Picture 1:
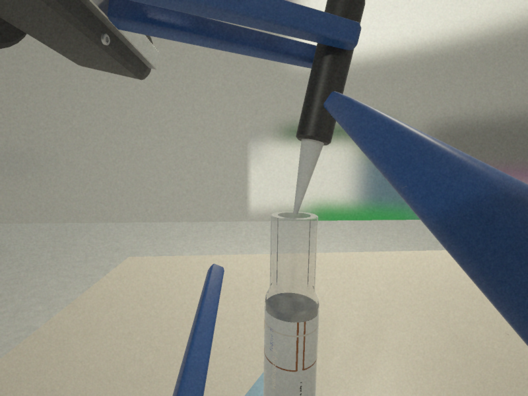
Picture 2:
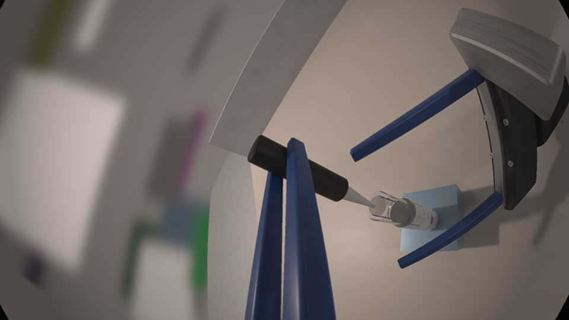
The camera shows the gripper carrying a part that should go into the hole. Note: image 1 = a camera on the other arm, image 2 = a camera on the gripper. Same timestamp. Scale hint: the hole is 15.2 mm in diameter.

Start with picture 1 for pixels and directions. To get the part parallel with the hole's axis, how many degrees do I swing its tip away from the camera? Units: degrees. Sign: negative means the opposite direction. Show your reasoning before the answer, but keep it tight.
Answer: If it were straight, the part would be seen about 80° from end-on
It's seen about 83° from end-on
Its tail end leans 83 - 80 = 3° away from the camera, so its tip points towards the camera
So: 3
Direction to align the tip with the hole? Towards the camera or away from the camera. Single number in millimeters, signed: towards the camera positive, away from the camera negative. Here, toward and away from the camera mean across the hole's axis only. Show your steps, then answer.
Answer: Picture 1: tip at (295, 213), hole at (294, 215)
Picture 2: tip at (374, 206), hole at (377, 205)
Let g be the gap along the axis, d the offset away from picture 1's camera, and s the offset to the right in picture 1
s ≈ 0.6 mm
In picture 1 it looks 0.7 mm out along the axis: 0.98 g + 0.18 d = 0.7
In picture 2 it looks 1.1 mm across the axis (down is positive): 0.67 d - 0.74 s = 1.1
Solving: g = 0.3 mm, d = 2.3 mm
So: 2.3
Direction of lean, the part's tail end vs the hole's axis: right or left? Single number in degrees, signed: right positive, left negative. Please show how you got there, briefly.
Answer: Tip at (295, 213)
50 mm back along its center line: (321, 105)
If it were straight, that would be at (298, 102)
The difference has a component of 23.0 px right
At about 2.28 px/mm, that's 23.0 / 2.28 = 10.1 mm
Its tail end leans asin(10.1 / 50) = 12° that way, so its tip points left
So: 12
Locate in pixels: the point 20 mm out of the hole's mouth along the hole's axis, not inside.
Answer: (295, 171)
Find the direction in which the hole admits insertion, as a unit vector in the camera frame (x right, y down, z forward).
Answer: [-0.01, 0.99, 0.13]
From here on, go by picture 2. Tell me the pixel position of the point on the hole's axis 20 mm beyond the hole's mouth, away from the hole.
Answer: (361, 201)
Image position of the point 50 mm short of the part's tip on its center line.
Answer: (320, 180)
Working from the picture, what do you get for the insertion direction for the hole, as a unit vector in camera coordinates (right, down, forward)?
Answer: [0.84, 0.32, 0.44]
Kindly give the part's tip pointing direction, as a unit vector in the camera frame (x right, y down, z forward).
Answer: [0.86, 0.43, 0.26]
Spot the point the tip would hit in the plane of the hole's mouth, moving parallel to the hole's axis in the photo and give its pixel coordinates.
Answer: (374, 206)
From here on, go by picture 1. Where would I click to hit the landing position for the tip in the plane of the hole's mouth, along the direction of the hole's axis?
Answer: (295, 214)
